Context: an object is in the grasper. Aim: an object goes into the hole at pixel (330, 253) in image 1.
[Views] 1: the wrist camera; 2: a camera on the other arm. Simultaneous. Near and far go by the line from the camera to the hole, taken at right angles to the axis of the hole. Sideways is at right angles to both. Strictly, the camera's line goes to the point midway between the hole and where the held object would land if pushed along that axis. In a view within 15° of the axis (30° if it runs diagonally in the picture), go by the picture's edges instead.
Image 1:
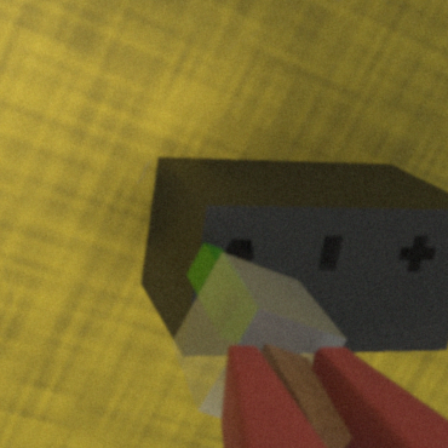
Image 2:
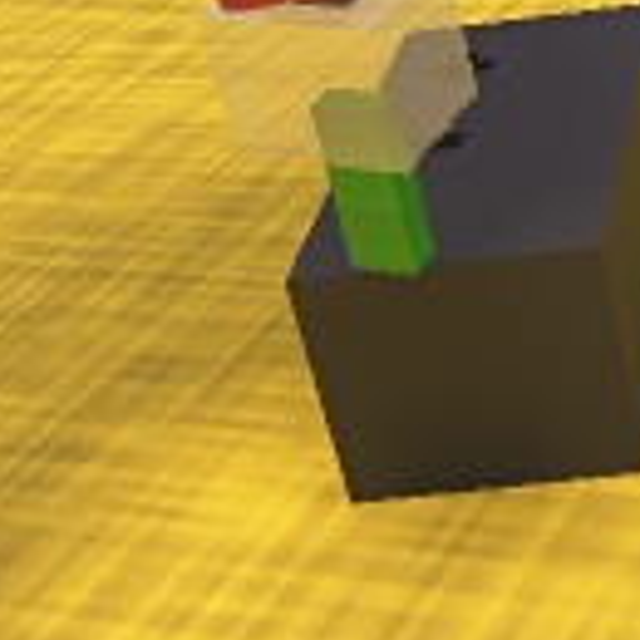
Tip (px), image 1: (203, 261)
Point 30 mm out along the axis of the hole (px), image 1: (424, 328)
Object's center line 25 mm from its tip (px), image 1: (244, 330)
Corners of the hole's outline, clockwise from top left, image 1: (324, 235), (343, 235), (335, 270), (317, 270)
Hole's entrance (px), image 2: (430, 143)
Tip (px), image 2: (394, 261)
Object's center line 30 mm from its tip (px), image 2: (337, 42)
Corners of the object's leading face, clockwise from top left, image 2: (372, 246), (433, 254), (416, 275), (354, 267)
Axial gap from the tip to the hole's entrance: 0.5 mm
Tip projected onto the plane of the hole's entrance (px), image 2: (395, 264)
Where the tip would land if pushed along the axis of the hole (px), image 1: (202, 259)
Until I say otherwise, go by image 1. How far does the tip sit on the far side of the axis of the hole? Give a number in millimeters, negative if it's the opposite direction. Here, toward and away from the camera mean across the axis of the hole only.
-22.7
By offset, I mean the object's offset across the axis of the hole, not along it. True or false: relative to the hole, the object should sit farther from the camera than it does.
True
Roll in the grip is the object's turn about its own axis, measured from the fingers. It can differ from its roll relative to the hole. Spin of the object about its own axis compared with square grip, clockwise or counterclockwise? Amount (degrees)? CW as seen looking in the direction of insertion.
Clockwise, 20.9°
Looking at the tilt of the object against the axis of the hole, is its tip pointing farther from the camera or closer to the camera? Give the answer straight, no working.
Farther
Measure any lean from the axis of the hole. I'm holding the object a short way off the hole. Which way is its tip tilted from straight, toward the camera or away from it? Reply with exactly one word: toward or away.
away
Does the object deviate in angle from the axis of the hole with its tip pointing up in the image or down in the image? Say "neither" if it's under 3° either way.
Up
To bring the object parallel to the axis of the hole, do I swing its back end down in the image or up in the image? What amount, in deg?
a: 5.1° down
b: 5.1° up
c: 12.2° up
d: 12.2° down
b
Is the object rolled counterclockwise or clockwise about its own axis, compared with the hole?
Clockwise
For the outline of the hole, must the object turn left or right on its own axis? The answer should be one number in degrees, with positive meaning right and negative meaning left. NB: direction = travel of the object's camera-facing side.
-18.1
